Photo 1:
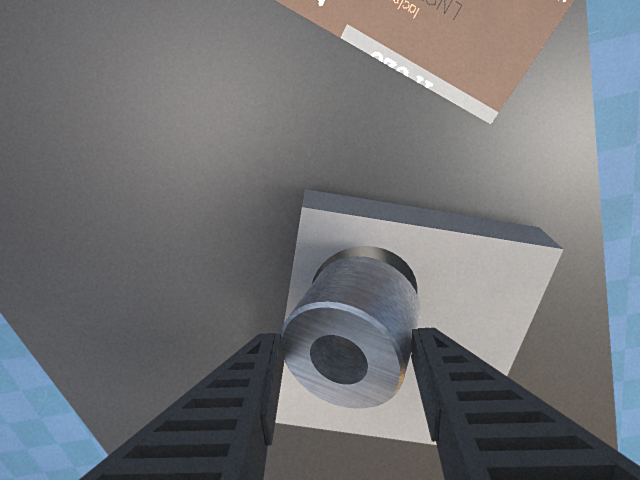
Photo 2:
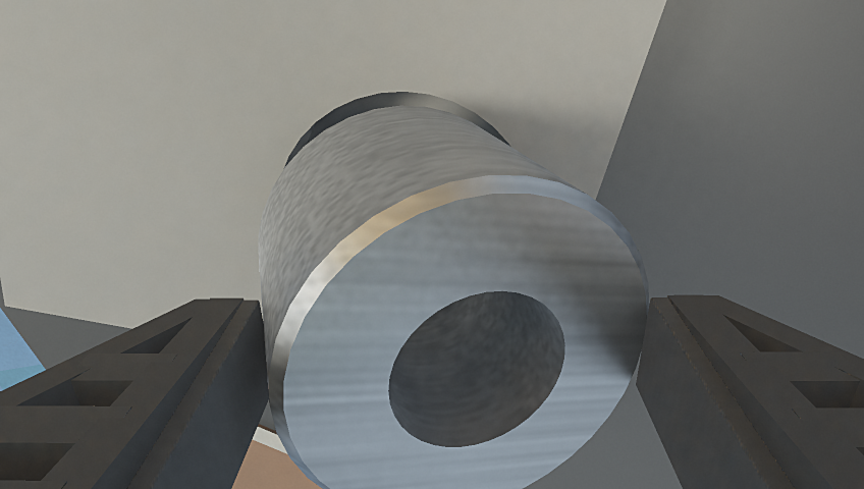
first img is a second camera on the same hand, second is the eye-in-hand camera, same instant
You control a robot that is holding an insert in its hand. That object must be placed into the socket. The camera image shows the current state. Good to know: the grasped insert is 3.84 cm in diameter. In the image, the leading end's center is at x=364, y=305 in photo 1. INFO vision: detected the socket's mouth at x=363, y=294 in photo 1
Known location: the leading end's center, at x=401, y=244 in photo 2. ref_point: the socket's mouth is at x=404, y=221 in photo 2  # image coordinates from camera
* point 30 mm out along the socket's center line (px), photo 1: x=370, y=346
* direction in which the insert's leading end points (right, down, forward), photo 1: [0.35, -0.41, 0.84]
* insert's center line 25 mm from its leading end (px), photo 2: x=463, y=346
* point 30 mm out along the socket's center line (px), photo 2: x=383, y=338
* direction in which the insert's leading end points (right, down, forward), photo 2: [-0.29, -0.41, 0.86]
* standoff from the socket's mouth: 8 mm
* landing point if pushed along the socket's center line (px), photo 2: x=404, y=221
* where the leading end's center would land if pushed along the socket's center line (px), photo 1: x=363, y=293

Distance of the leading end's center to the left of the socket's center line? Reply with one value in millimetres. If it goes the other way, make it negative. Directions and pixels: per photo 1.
0

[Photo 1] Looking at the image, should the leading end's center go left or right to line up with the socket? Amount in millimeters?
0 mm

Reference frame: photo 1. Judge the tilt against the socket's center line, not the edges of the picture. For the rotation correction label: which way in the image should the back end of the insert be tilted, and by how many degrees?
Right, 19°

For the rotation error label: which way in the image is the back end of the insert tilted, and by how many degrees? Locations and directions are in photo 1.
Left, 19°

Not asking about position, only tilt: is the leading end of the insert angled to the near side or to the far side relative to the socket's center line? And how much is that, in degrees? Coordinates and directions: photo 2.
far side, 4 degrees

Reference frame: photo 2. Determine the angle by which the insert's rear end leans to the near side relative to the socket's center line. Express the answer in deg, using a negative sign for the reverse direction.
4
